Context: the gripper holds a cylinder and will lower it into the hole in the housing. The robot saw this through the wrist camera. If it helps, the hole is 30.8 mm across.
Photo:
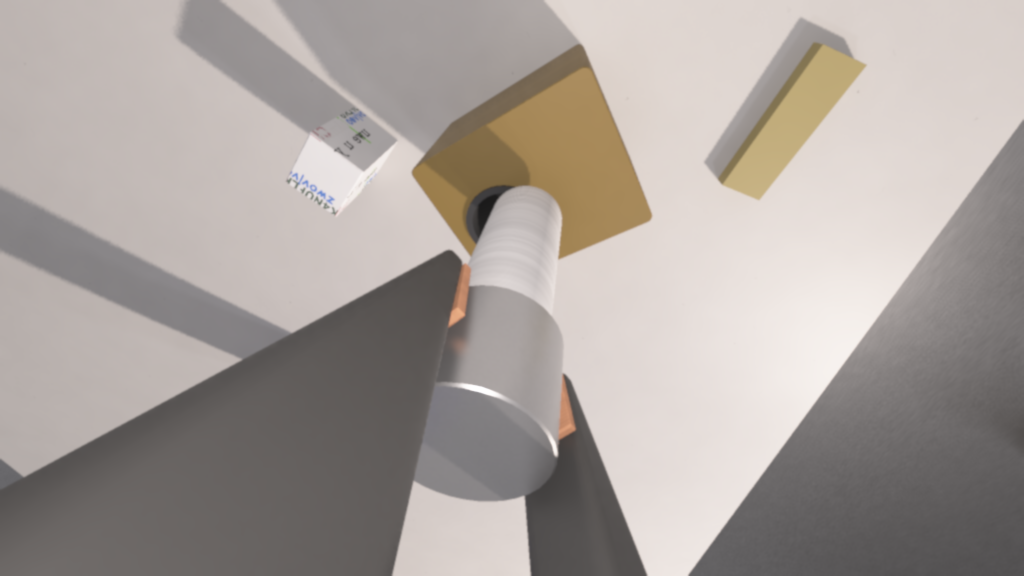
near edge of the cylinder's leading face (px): (534, 187)
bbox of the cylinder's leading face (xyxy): [492, 186, 561, 250]

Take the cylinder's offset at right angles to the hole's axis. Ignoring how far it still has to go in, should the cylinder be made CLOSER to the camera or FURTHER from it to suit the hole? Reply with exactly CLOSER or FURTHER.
FURTHER

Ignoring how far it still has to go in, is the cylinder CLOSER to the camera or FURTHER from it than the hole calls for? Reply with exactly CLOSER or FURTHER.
CLOSER
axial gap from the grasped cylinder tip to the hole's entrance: 9.3 mm
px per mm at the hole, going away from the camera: 1.9

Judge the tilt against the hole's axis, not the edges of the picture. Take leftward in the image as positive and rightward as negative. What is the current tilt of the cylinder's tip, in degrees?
-2.8°

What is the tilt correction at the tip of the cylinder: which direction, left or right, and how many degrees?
Left, 2.8°
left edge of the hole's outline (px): (472, 217)
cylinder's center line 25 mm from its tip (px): (519, 246)
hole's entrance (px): (505, 224)
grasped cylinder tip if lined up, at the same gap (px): (502, 233)

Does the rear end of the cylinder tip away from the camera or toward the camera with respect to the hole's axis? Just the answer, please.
toward

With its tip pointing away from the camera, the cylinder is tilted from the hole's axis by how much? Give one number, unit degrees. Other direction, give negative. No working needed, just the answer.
+1.9
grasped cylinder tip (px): (526, 219)
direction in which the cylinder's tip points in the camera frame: [0.14, -0.55, 0.82]
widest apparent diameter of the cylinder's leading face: 69 px
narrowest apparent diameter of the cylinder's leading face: 64 px
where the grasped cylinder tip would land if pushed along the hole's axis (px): (528, 210)
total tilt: 3.4 degrees
